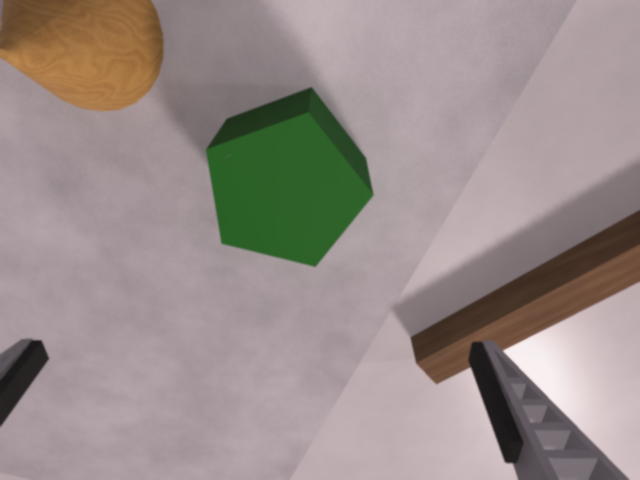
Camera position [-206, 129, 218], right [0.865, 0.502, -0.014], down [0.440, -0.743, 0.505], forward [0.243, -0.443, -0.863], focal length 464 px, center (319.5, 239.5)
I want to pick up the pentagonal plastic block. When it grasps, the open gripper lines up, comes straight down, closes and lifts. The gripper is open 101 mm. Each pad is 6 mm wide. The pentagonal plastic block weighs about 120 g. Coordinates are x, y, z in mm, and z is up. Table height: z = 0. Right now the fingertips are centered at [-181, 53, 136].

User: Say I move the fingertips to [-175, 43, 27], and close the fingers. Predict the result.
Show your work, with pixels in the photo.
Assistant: Open fingertips: [179, 198] and [401, 198]
Their height above the table: 27 mm
Way in: clear.
The fingers overlap it by 17 mm from their tips.
Width at the pads: 61 mm
Once gripped, the pads press on it about 20° from head-on.
Weight: about 120 g
Center of mass: [288, 177], 8 mm horizontally from the middle of where it's gripped
The pads can hold that.
Answer: It's held firmly, and lifts cleanly.

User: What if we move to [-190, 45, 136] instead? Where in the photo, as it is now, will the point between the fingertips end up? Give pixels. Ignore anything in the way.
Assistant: [208, 355]

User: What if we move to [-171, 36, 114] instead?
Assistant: [272, 348]

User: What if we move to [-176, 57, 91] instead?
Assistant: [295, 247]

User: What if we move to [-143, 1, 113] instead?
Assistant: [297, 440]

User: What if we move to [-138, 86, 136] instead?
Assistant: [490, 328]

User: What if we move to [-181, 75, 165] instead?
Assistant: [293, 390]

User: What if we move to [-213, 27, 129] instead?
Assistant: [103, 347]
